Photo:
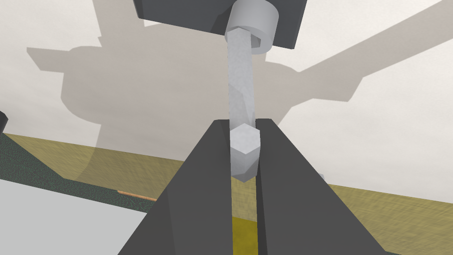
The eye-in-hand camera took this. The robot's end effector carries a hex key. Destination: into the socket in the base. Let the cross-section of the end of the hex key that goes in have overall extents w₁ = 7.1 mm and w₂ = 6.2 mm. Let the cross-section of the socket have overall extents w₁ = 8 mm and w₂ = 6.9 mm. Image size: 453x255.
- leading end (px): (238, 35)
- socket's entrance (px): (248, 40)
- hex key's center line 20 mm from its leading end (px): (241, 98)

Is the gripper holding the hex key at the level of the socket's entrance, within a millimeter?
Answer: yes
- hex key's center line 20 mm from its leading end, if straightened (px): (221, 100)
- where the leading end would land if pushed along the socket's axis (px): (239, 32)

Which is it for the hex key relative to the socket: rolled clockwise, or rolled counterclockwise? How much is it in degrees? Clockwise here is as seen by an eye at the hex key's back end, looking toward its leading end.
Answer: 2° counterclockwise

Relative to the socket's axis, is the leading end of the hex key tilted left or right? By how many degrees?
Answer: 14° left

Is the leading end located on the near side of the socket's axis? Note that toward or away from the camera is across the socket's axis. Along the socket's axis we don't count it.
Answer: yes

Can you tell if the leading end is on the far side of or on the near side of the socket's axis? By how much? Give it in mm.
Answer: 3 mm to the near side

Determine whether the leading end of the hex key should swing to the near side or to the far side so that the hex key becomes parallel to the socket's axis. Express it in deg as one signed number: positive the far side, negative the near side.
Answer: -7
